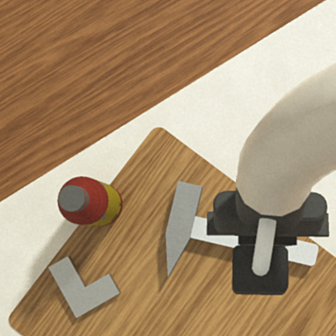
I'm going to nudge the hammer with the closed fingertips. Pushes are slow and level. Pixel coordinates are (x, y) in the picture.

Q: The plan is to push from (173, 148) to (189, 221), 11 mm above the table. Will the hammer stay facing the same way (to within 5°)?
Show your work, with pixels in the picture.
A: In the picture, it goes mostly down.
The center of mass is at (188, 222).
The push's line passes through the center of mass.
Pushing down, through the center of mass, slides it with almost no turn.
Answer: Yes
